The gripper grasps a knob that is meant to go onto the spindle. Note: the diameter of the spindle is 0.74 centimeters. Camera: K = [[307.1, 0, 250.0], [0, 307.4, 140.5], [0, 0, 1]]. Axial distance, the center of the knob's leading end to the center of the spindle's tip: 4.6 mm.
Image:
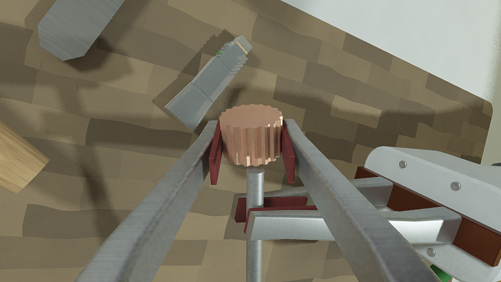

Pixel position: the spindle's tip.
(255, 170)

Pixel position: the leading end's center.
(252, 150)

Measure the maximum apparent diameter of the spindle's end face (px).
18 px

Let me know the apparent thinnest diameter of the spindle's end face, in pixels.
7 px

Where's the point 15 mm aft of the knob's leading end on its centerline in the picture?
(251, 119)

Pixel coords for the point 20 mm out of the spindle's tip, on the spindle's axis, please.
(255, 123)

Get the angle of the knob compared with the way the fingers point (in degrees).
87 deg

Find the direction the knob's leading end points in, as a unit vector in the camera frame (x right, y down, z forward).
[0.04, 0.89, 0.46]

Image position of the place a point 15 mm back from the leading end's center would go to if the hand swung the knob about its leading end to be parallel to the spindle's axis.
(252, 117)

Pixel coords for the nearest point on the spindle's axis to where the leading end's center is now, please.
(255, 159)

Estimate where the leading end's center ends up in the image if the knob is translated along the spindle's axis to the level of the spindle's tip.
(252, 160)

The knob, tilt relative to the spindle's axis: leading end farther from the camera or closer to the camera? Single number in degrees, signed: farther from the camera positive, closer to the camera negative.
9

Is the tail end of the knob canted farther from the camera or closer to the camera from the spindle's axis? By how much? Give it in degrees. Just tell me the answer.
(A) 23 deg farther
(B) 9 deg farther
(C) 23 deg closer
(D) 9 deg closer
D

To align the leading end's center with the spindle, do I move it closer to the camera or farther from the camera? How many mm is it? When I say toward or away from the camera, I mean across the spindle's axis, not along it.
closer, 10.8 mm

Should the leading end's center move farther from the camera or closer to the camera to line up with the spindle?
closer

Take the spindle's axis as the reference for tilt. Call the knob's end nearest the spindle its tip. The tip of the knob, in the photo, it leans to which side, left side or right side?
right

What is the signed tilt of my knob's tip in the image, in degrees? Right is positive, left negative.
3°
